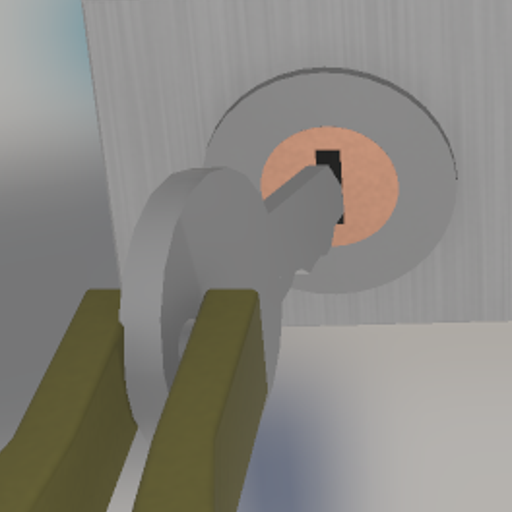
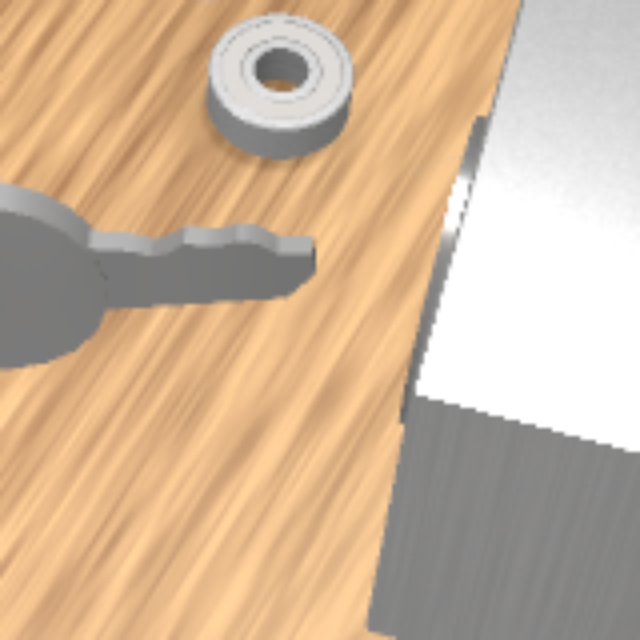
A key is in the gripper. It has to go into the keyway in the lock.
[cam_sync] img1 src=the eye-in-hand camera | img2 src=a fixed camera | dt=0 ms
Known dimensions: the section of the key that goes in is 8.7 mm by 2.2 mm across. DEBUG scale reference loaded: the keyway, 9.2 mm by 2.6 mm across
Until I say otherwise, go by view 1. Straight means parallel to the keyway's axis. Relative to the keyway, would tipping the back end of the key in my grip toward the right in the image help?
Yes
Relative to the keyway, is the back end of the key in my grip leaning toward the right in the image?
No
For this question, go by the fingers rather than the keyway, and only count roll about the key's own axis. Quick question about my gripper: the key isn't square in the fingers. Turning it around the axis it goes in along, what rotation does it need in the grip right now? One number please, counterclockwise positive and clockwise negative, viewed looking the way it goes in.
-5°
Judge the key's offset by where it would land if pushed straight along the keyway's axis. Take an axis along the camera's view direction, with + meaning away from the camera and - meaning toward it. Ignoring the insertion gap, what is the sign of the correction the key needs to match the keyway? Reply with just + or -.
+
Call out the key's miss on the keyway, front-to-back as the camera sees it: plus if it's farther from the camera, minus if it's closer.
-5.0 mm
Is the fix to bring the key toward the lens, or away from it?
Away from the lens, 5.0 mm.
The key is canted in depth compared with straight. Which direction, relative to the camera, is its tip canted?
Away from the camera
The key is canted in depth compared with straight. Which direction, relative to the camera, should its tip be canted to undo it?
Toward the camera
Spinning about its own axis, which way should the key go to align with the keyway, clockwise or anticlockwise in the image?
It should go clockwise.
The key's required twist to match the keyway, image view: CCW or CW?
CW
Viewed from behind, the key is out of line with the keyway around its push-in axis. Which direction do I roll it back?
Clockwise
